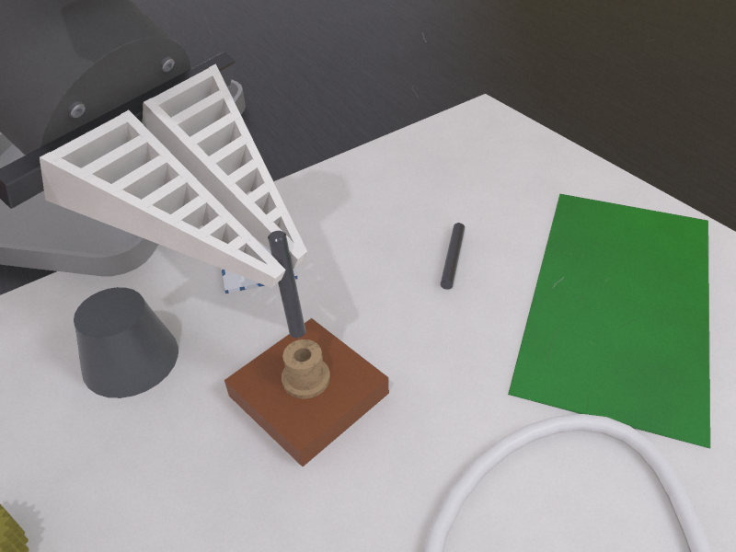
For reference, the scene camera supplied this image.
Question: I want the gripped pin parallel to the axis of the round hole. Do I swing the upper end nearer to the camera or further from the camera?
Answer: nearer

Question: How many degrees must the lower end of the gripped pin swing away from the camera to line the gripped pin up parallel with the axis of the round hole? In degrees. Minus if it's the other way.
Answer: 6

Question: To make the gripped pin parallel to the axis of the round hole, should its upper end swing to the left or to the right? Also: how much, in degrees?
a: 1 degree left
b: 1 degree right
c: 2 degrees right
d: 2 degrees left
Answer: c

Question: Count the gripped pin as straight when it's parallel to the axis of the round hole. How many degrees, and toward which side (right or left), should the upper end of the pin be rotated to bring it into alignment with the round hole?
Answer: 2° to the right
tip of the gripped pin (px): (297, 333)
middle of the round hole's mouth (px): (302, 354)
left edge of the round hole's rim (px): (293, 355)
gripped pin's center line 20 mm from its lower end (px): (288, 287)
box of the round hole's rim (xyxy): [293, 347, 311, 360]
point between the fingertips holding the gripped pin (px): (289, 269)
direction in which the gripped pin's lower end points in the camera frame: [0.09, 0.78, 0.61]
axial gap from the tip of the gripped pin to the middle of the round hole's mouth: 10 mm
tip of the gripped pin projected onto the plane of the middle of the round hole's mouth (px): (301, 353)
